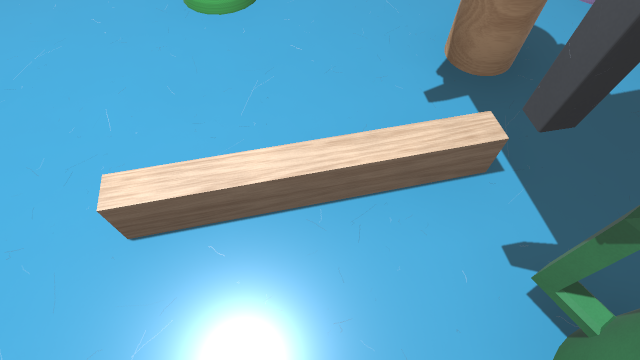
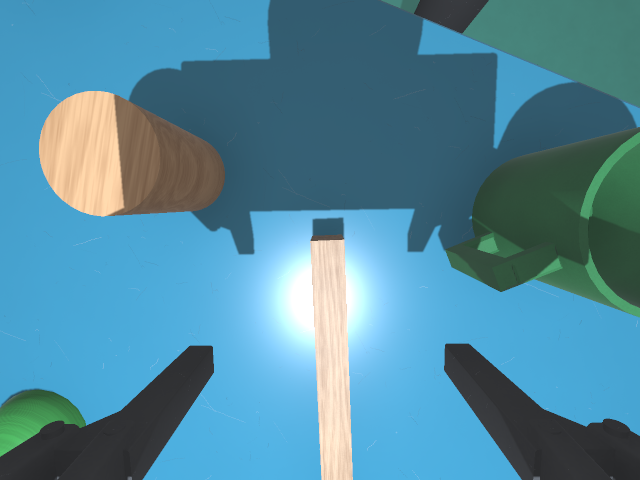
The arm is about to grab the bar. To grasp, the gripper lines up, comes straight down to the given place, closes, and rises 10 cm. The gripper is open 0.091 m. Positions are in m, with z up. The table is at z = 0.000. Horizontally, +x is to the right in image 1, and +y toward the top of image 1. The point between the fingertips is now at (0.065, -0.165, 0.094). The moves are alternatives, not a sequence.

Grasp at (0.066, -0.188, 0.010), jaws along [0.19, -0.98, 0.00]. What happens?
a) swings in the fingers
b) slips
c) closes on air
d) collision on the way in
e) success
e

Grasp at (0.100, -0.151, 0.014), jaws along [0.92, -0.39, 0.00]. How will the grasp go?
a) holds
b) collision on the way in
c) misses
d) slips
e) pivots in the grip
d

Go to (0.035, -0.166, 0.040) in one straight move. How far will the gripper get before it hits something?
All the way

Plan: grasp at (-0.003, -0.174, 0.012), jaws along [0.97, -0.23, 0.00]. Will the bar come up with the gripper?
No.

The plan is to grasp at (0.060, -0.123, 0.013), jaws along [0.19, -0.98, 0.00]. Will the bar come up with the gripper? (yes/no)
no
